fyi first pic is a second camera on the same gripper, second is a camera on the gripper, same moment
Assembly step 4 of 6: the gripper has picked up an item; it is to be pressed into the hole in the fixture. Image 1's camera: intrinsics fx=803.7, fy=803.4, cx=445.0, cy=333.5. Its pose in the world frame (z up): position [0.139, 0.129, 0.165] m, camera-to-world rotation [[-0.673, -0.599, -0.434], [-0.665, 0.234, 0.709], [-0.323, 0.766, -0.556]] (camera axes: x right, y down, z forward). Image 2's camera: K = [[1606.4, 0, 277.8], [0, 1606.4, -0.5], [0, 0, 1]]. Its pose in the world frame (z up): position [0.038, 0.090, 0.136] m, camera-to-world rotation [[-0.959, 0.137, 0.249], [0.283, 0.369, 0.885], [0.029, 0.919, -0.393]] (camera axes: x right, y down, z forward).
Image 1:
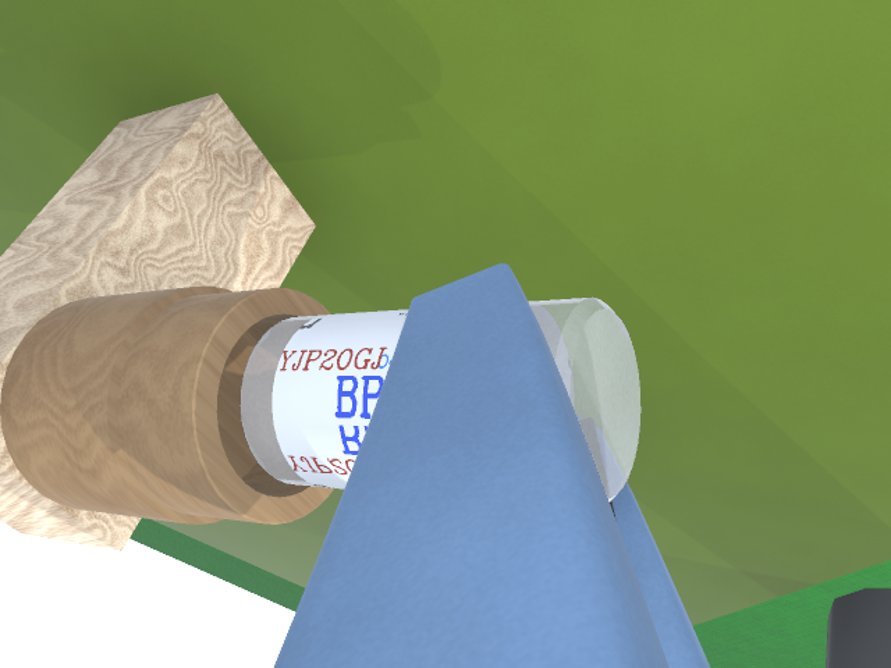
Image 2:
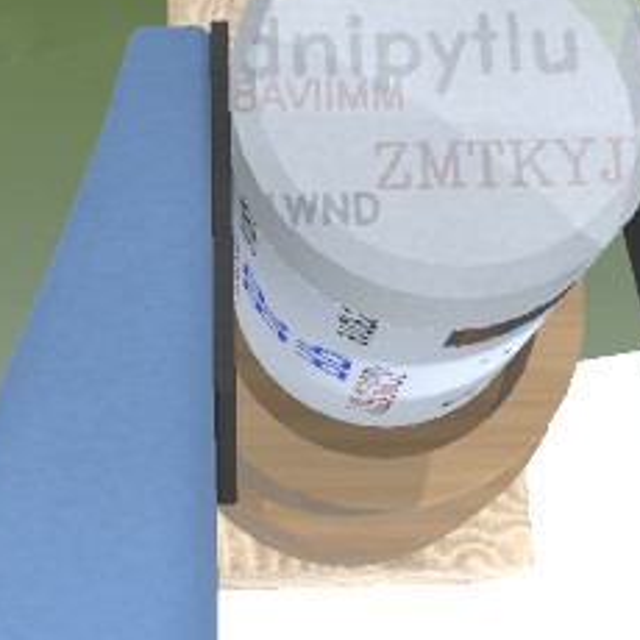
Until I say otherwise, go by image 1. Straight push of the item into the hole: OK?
Yes. It's lined up and straight, so guide it straight in.
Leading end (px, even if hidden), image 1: [296, 399]
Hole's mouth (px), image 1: [287, 404]
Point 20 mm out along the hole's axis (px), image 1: [362, 405]
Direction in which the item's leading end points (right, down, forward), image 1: [-0.84, 0.04, 0.54]
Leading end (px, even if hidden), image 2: [379, 277]
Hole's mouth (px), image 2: [377, 292]
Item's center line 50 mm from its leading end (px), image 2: [425, 147]
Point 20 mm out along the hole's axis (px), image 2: [393, 249]
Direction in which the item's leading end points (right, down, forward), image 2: [-0.03, 0.39, 0.92]
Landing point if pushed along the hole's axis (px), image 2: [377, 280]
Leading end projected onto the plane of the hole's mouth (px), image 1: [290, 399]
